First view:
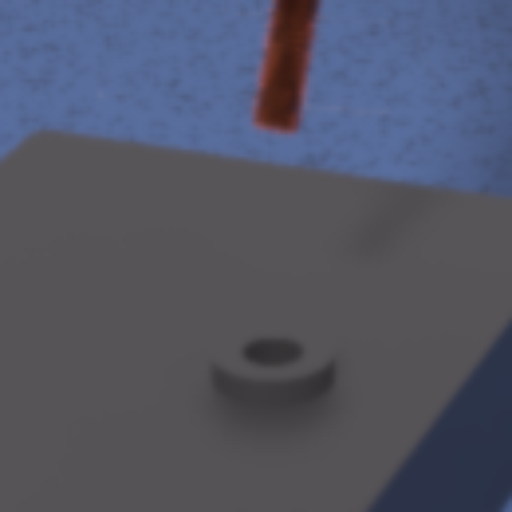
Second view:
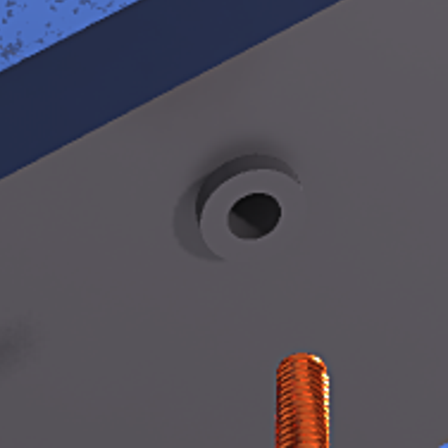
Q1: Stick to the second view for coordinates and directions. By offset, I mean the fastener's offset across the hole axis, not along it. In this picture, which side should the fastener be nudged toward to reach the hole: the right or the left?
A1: It should be nudged toward the right.
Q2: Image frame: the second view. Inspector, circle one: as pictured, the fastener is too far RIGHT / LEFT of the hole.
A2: Left
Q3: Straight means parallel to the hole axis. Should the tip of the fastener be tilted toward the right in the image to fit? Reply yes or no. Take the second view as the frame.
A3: no
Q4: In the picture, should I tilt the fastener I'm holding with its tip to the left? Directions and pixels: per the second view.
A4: Yes
